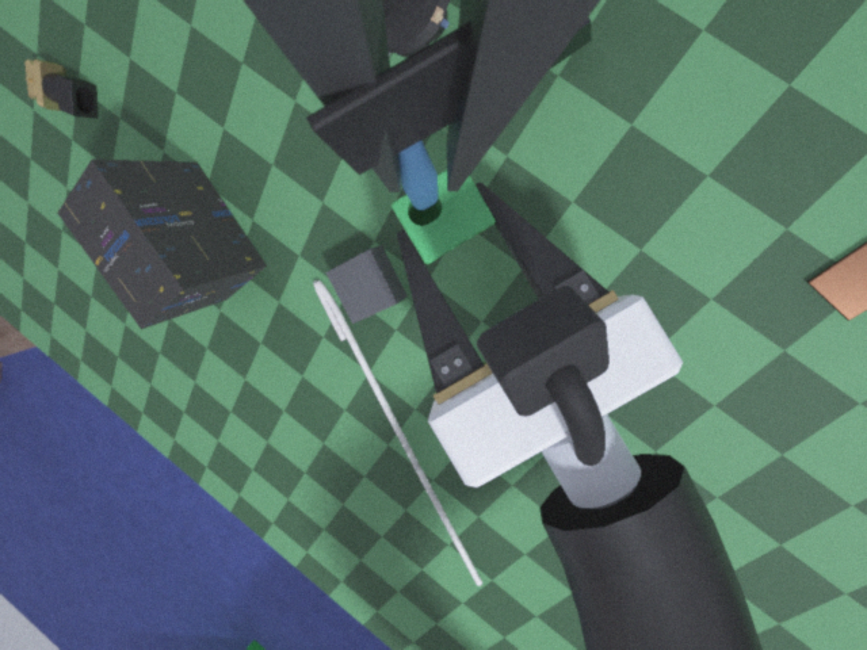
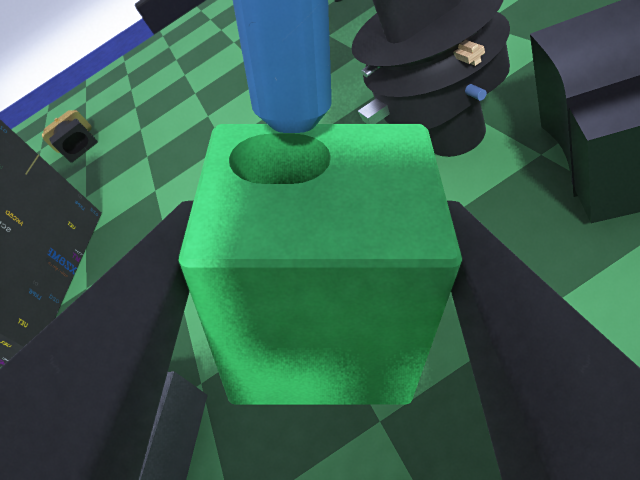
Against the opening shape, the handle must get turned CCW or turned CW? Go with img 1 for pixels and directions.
CCW
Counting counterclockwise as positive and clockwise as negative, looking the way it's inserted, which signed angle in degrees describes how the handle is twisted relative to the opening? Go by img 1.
-3.3°
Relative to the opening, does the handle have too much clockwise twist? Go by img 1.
Yes.
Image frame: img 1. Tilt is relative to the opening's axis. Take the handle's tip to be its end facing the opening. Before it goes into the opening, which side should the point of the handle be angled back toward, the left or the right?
It should be angled back toward the left.
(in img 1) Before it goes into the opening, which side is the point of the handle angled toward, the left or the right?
It's angled toward the right.
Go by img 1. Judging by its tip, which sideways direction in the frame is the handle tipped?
Right
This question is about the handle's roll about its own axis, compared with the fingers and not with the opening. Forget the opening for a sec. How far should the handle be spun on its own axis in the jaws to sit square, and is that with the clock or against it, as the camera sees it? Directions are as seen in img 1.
27.0 degrees with the clock
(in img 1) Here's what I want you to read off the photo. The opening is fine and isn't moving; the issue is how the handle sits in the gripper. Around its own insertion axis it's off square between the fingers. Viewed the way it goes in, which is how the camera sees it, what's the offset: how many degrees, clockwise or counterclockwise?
27.0 degrees counterclockwise
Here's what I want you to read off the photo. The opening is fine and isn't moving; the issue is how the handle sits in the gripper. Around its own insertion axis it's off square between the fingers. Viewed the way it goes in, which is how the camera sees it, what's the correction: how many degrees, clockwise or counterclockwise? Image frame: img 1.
27.0 degrees clockwise
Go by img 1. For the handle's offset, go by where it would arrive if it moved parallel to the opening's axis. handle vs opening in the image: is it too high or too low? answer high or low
high
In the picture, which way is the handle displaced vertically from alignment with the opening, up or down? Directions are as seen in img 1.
Up
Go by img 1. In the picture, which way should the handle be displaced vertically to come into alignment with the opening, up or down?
Down
